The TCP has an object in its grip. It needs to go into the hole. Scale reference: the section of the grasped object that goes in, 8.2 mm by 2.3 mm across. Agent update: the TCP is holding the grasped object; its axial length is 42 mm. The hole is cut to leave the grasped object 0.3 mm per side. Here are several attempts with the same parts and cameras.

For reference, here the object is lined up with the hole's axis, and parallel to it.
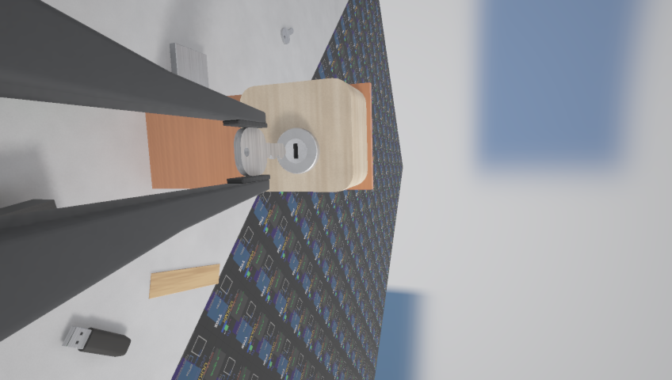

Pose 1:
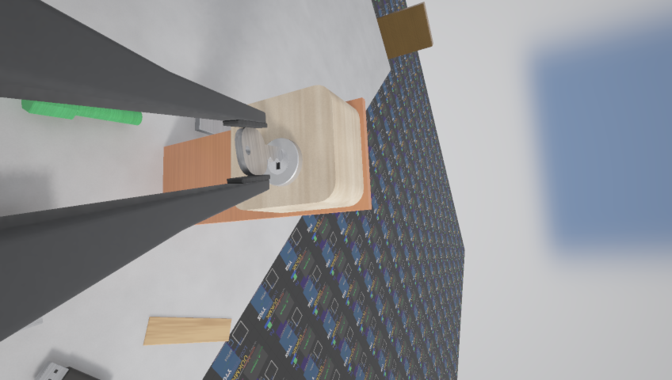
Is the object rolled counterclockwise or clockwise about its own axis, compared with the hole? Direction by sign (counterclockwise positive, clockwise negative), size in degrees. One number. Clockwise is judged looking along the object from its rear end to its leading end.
2
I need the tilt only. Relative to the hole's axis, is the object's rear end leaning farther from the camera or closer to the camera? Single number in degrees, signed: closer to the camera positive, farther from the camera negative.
15
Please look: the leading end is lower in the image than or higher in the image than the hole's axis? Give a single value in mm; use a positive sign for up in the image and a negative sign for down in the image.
3.7
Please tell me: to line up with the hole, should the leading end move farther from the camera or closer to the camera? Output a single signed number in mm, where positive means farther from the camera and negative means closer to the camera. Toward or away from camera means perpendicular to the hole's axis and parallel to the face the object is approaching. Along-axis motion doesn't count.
1.9
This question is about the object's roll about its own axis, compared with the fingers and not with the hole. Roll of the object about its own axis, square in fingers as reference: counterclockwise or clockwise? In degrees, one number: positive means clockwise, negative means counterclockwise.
-7
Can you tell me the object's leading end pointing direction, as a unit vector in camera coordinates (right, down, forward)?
[0.26, -0.05, 0.96]
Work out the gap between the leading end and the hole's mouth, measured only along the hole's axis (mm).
1.1 mm

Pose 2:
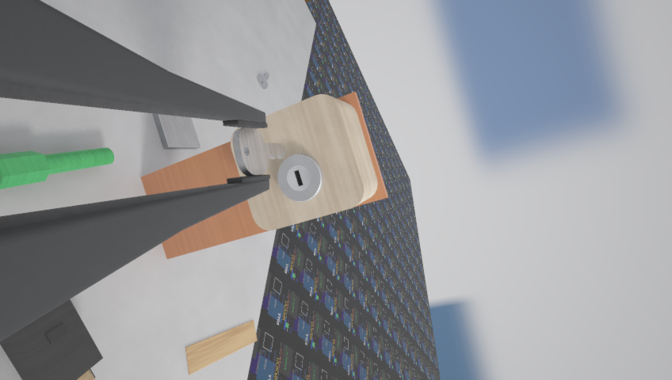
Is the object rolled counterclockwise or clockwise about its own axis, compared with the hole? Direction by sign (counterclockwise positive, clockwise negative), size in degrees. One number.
-7
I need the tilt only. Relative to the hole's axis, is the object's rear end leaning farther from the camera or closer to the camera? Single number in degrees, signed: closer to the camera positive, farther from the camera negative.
0
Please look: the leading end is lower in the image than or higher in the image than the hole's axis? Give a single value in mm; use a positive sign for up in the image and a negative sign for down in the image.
15.3
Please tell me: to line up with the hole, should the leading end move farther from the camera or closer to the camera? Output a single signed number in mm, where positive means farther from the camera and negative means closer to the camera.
-4.7
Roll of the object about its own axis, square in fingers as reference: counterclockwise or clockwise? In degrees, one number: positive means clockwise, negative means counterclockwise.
-10
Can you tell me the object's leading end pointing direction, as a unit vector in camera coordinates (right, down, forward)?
[0.31, -0.12, 0.94]
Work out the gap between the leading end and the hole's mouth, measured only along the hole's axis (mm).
4.5 mm

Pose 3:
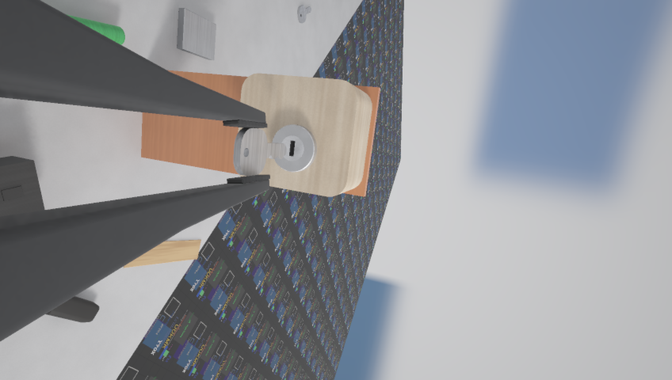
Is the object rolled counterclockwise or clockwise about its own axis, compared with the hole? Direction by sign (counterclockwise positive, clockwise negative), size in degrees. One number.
0
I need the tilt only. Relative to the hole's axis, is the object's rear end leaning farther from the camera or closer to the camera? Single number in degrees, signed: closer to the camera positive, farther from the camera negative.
-1
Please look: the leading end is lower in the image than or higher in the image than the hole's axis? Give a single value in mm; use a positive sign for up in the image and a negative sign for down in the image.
-1.4
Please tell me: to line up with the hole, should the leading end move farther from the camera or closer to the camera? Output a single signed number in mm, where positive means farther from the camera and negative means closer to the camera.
-0.5
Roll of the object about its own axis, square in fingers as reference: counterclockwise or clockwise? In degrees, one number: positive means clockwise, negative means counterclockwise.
9
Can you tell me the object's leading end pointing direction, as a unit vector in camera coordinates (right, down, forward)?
[0.33, -0.12, 0.94]
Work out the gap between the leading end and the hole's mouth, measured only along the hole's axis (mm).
7.9 mm

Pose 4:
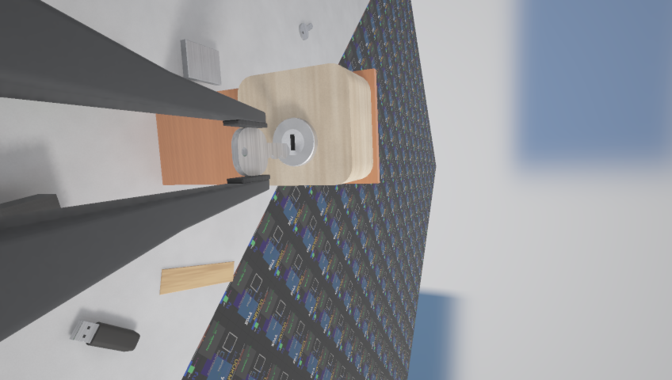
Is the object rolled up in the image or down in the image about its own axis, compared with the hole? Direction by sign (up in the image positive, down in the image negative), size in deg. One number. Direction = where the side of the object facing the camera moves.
0
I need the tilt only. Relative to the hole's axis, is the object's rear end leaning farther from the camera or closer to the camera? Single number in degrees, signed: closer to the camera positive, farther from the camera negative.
0
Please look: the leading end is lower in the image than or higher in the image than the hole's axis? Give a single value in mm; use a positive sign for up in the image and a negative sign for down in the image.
-4.7
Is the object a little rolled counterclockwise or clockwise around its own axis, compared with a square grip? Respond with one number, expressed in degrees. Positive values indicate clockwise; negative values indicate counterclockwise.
0
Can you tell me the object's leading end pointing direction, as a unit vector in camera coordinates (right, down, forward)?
[0.40, -0.12, 0.91]
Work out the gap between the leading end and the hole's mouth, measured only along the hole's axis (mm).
5.0 mm

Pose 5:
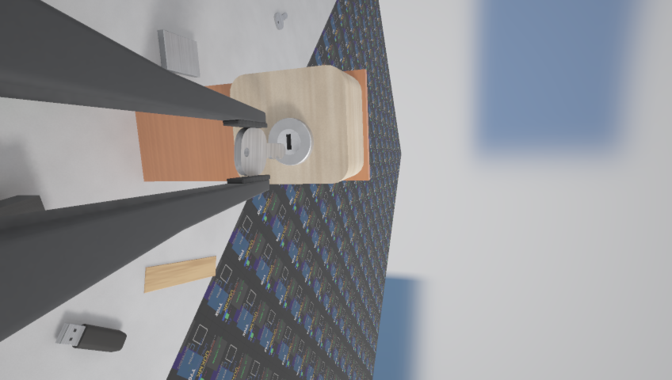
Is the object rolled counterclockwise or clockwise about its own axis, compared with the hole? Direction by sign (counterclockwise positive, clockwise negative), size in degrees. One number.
-6
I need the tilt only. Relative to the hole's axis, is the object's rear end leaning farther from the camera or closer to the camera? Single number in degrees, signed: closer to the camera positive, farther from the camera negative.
0
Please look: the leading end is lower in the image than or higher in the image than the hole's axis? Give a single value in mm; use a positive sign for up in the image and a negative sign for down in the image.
-4.8
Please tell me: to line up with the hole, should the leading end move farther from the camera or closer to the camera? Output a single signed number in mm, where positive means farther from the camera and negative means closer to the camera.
0.4
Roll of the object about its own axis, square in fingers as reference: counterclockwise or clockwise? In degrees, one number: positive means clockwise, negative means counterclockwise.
6
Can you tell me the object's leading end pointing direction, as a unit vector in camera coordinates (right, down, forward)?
[0.31, -0.12, 0.94]
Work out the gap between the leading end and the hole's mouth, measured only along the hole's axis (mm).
7.9 mm
